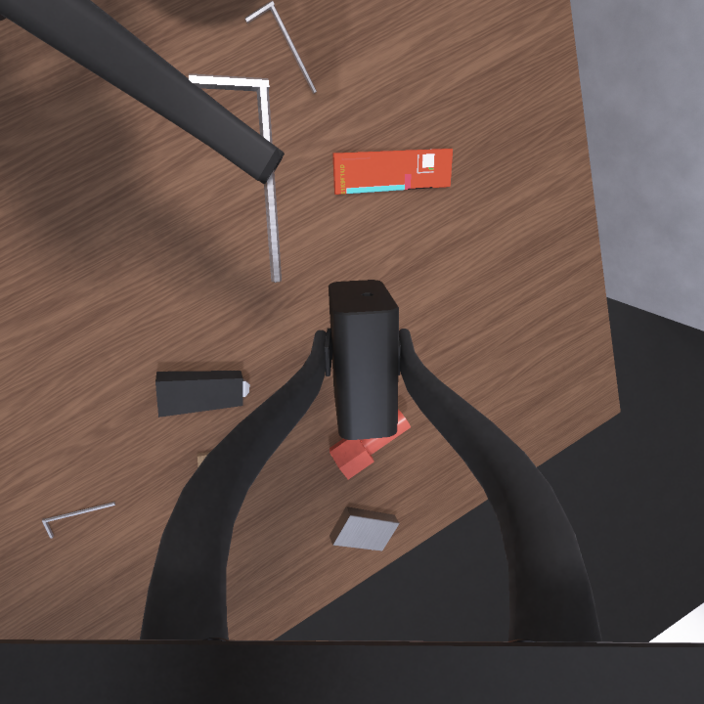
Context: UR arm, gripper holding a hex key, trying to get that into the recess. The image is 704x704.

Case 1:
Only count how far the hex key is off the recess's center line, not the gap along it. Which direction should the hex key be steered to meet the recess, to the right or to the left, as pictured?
It should be steered to the right.

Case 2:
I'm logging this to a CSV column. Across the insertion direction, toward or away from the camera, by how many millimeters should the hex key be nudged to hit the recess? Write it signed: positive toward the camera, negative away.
2.2

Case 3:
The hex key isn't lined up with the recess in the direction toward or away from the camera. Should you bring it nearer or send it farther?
Nearer

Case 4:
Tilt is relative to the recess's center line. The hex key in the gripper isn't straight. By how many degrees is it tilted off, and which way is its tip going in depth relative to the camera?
5°, tip toward the camera
